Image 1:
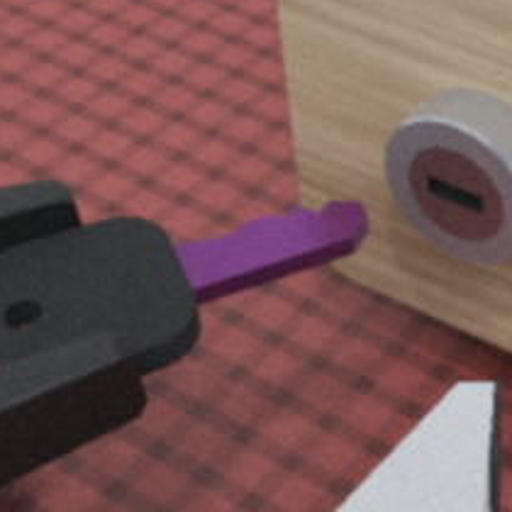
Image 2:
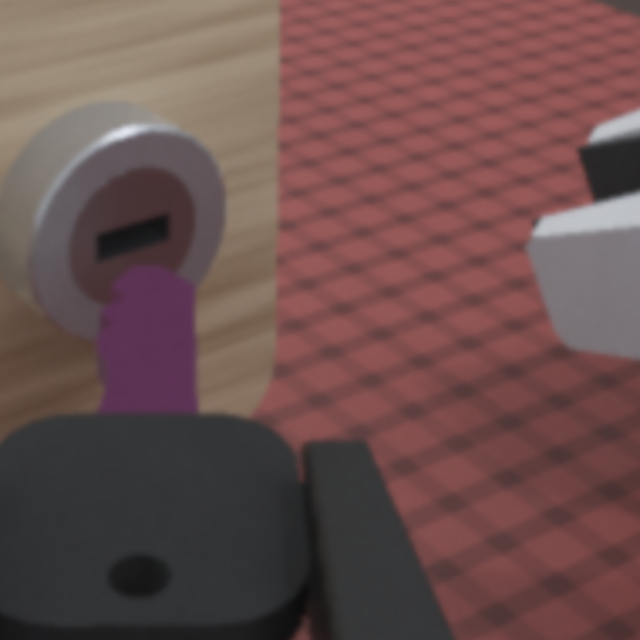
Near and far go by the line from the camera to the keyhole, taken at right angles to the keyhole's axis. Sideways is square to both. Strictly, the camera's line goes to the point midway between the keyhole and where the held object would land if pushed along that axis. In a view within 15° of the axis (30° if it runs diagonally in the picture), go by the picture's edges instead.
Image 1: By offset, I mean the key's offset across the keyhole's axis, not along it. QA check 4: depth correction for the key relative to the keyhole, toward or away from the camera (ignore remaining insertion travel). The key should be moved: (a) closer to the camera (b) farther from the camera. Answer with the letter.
a

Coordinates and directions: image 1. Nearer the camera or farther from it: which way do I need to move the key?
Nearer the camera.

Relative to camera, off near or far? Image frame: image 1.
Far

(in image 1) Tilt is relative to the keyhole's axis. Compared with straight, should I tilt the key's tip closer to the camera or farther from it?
Farther from the camera.

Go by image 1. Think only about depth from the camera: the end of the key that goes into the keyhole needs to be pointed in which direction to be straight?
Away from the camera

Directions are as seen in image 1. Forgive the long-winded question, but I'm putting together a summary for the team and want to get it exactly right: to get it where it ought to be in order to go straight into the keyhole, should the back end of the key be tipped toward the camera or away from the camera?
Toward

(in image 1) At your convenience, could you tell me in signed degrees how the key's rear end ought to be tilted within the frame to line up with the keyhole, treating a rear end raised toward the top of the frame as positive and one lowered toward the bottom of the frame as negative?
-26°

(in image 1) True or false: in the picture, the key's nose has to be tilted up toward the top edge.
True

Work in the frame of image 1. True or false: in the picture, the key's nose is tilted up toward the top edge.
False

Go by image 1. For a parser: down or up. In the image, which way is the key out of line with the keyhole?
up

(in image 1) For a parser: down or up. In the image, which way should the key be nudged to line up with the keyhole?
down

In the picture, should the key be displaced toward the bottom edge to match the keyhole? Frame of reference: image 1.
Yes
